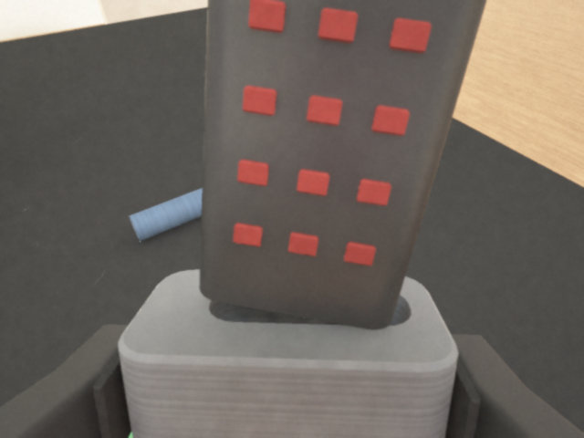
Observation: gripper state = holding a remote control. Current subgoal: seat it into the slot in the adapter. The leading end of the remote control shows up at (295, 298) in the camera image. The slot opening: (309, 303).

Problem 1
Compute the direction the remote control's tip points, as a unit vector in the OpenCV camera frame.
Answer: [-0.12, 0.89, 0.45]

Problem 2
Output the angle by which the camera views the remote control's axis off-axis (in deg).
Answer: 53

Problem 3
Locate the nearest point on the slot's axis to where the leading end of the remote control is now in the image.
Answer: (309, 290)

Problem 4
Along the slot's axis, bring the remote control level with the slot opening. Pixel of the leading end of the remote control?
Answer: (295, 311)

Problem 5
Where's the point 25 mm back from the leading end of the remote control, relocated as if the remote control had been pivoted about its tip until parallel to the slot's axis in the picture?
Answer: (296, 183)

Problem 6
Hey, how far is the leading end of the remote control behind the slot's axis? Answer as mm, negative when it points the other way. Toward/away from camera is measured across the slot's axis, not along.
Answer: -3.5

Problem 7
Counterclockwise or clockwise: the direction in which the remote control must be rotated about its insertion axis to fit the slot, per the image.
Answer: counterclockwise

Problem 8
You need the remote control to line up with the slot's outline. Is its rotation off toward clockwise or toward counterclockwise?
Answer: It's off toward clockwise.

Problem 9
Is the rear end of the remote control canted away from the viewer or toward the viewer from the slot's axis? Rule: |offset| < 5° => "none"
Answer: Toward

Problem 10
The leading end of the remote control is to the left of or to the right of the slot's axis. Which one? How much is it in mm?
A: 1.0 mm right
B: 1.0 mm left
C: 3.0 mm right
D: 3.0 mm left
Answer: D

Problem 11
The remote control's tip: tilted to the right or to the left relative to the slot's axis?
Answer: Left
